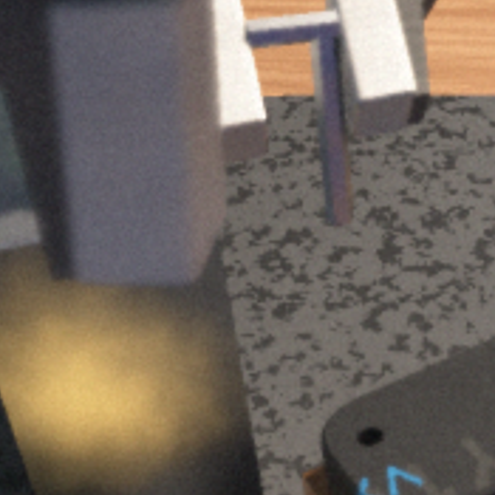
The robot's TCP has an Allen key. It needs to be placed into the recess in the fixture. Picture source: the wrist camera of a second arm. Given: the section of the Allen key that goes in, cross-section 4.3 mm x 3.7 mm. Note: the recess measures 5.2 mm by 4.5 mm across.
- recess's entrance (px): [369, 436]
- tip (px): [340, 221]
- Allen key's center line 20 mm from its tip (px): [329, 96]
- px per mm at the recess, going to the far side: 4.0
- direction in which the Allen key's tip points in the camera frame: [0.05, 0.90, 0.43]
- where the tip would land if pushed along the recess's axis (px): [374, 431]
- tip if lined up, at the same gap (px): [335, 226]

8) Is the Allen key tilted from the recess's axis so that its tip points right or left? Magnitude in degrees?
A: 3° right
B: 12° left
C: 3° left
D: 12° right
C

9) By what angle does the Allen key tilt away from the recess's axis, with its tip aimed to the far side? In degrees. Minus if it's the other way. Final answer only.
-8

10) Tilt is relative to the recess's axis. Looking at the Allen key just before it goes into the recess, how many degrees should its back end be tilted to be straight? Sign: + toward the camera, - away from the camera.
+8°

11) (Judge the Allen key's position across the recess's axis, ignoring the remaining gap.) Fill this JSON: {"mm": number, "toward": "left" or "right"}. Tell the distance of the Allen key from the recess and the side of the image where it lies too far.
{"mm": 0.8, "toward": "right"}

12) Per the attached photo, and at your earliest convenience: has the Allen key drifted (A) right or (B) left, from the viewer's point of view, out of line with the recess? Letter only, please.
A

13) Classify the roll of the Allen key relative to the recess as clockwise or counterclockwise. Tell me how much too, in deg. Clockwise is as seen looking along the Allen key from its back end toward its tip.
Unclear from this view: somewhere between 28° clockwise and 11° counterclockwise. I'd look again from closer, or from another side.

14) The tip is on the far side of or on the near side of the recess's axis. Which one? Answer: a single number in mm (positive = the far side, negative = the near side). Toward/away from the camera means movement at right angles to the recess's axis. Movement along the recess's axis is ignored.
1.2

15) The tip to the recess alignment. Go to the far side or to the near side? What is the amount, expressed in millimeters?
1.2 mm to the near side
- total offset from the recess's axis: 1.5 mm
